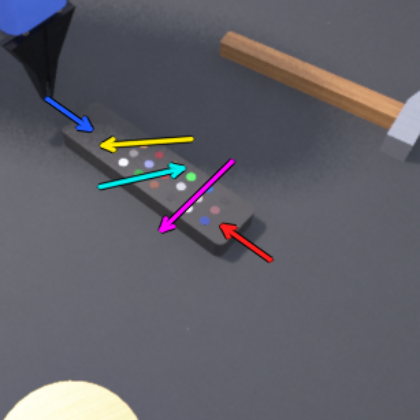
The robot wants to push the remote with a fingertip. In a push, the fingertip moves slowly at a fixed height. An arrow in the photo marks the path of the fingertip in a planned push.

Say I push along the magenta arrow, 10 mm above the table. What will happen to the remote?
It slides, and turns clockwise by about 35° (seen from above).
